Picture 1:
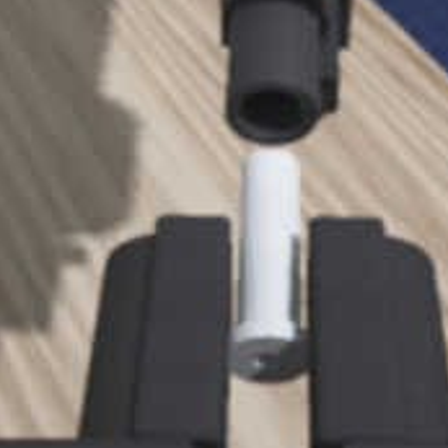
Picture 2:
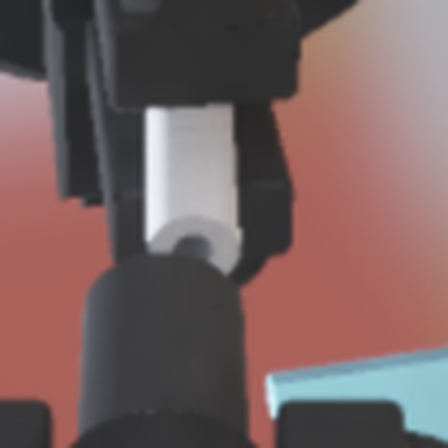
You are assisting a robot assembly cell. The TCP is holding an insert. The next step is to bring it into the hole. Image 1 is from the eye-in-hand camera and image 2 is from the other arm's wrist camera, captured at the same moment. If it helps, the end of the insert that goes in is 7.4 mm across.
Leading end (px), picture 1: (270, 168)
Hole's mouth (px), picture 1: (271, 115)
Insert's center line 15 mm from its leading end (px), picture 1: (269, 270)
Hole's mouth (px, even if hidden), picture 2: (163, 311)
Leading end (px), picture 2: (193, 250)
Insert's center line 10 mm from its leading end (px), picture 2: (191, 171)
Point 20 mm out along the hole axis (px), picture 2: (163, 145)
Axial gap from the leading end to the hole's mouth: 6.8 mm
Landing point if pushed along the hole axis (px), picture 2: (194, 311)
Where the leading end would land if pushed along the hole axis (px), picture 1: (271, 127)
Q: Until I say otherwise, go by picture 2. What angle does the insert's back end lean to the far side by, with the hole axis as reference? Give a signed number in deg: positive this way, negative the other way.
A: +1
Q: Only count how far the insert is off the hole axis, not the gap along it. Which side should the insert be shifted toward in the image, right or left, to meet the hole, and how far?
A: Left, 2.4 mm
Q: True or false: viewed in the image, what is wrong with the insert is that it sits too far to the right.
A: True
